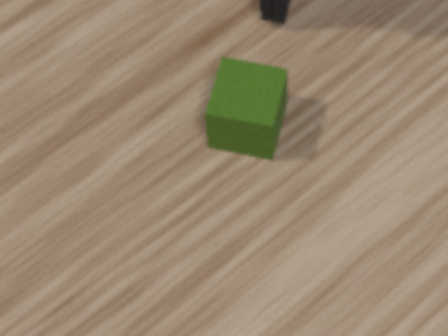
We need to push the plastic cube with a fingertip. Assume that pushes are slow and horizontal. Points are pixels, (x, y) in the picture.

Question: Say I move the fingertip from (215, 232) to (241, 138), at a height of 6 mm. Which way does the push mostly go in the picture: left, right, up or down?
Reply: up

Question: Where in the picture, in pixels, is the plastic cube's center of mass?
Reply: (247, 108)

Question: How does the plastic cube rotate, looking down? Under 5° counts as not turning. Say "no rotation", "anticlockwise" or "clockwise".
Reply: no rotation
